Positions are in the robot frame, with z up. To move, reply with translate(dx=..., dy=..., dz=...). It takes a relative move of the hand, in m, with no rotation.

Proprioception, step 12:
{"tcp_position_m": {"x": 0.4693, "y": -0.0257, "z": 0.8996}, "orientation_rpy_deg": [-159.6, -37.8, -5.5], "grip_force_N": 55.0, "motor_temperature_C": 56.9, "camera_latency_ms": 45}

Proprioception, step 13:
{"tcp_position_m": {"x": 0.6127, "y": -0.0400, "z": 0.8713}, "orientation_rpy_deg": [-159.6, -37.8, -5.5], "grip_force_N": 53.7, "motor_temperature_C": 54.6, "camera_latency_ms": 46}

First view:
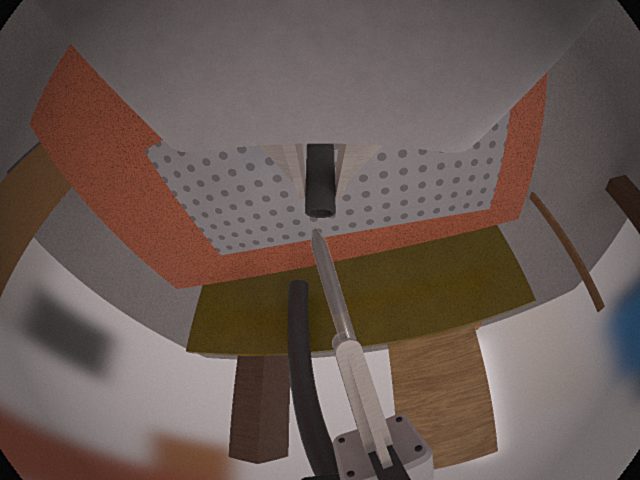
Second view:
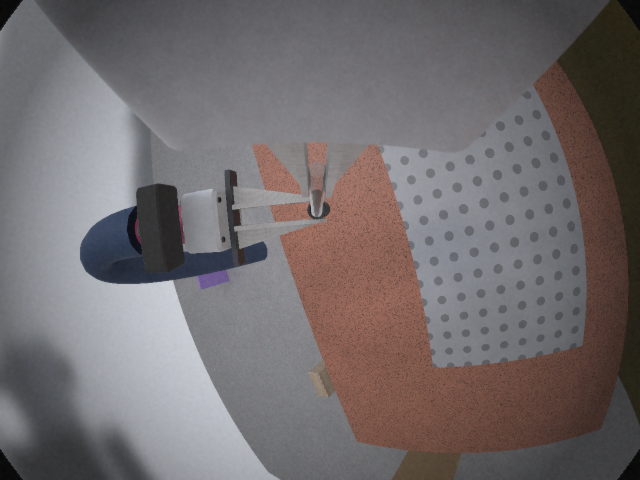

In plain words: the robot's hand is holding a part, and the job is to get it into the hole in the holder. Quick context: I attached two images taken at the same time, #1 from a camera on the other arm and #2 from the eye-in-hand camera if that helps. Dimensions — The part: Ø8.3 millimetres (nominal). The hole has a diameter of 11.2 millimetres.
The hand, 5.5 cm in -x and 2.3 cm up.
translate(dx=-0.0550, dy=0.0000, dz=0.0230)
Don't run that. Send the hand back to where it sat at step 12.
translate(dx=-0.1434, dy=0.0143, dz=0.0283)
